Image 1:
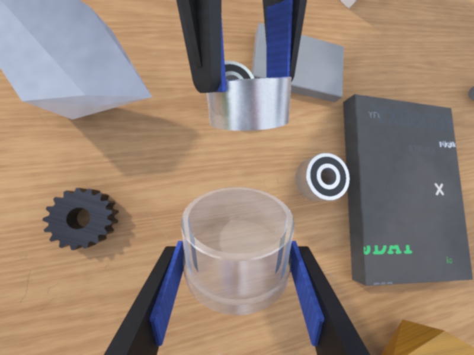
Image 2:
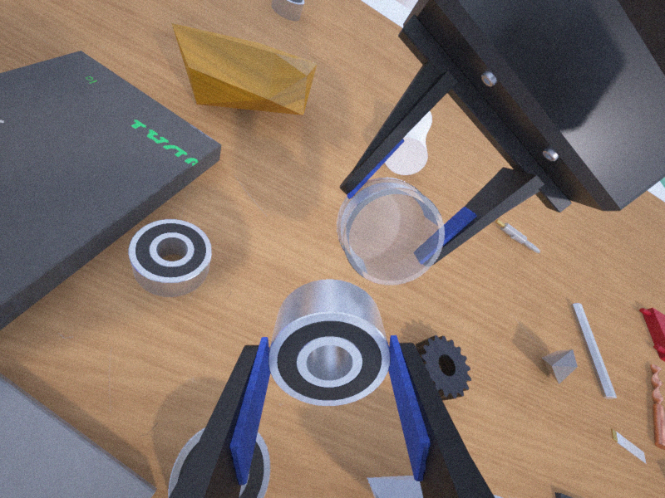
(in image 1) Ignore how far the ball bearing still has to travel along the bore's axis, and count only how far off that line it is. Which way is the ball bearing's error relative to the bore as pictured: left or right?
Right
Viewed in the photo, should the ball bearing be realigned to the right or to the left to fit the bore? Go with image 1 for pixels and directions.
Left
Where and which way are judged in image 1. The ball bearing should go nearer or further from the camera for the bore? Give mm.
Nearer, 33 mm.
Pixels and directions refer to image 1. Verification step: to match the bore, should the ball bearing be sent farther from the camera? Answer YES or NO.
NO
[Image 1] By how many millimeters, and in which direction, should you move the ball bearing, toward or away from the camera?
33 mm toward the camera
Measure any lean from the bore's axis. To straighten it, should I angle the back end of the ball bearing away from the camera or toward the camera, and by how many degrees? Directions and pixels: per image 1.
Toward the camera, 4 degrees
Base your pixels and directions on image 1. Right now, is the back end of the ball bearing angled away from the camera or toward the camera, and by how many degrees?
Away from the camera, 4 degrees
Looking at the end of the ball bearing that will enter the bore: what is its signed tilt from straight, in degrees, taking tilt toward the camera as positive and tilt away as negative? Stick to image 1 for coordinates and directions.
4°
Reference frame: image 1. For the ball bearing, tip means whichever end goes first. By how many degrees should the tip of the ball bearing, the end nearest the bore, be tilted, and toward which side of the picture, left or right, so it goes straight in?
4° to the left
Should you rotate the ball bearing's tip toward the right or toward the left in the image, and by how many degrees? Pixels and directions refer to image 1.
Toward the left, 4°
